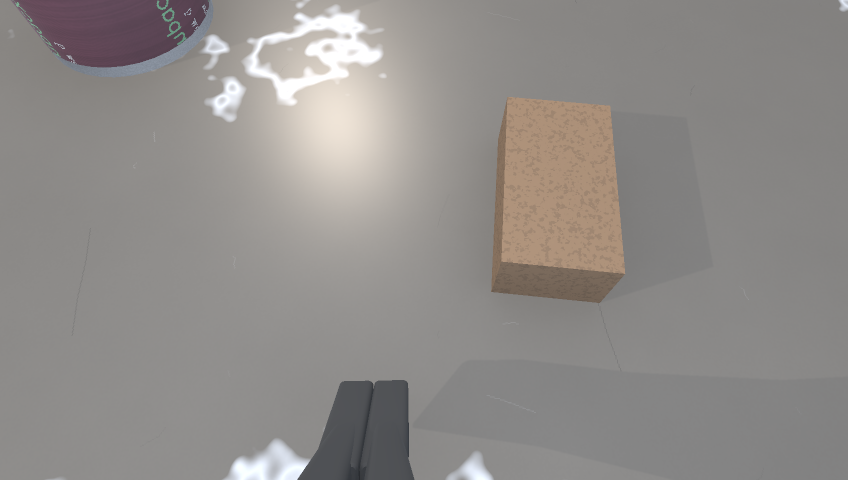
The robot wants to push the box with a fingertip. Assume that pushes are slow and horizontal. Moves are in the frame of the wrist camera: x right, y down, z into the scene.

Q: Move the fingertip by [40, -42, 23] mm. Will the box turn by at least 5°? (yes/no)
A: no

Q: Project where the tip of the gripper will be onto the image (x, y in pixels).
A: [520, 242]
